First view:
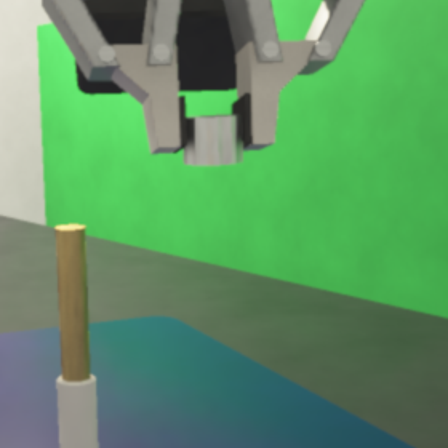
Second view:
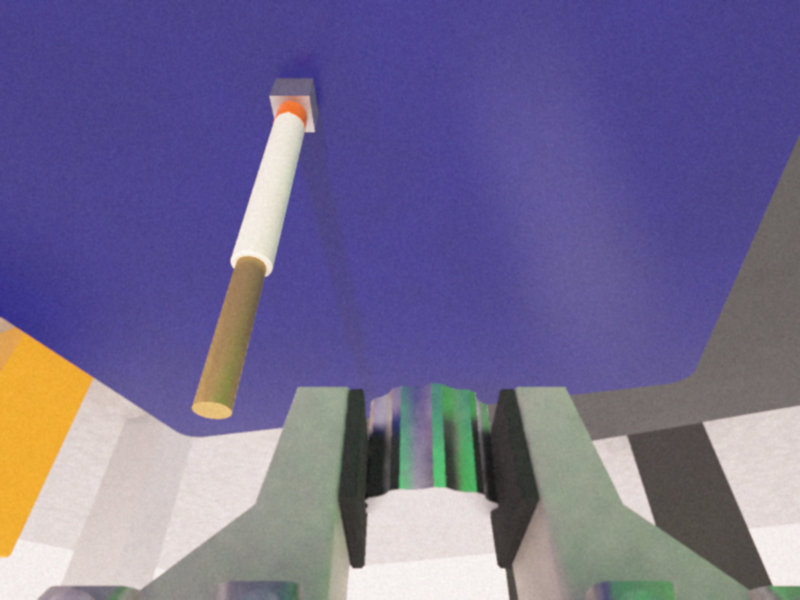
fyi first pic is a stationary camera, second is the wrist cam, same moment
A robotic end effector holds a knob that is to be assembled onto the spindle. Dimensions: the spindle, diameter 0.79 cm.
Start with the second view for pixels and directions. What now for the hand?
Shift the knob 36.0 mm to the left and 35.7 mm away from the viewer. Then push it straight on.
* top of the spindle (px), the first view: [70, 227]
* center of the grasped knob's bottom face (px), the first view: [213, 162]
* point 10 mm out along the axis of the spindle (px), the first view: [68, 188]
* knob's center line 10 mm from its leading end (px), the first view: [212, 127]
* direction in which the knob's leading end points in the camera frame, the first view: [0.05, 0.97, 0.23]
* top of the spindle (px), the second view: [212, 410]
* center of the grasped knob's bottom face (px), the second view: [427, 411]
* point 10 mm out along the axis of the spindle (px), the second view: [199, 458]
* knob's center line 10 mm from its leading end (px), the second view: [429, 482]
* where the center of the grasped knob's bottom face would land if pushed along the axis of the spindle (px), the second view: [424, 337]
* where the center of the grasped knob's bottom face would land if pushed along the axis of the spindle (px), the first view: [213, 208]

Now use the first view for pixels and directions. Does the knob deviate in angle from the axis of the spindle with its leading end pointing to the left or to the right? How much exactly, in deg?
right, 1°

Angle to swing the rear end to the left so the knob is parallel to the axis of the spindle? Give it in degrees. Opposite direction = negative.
-1

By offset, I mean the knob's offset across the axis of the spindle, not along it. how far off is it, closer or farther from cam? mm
farther, 31.8 mm

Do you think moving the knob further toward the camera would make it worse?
No
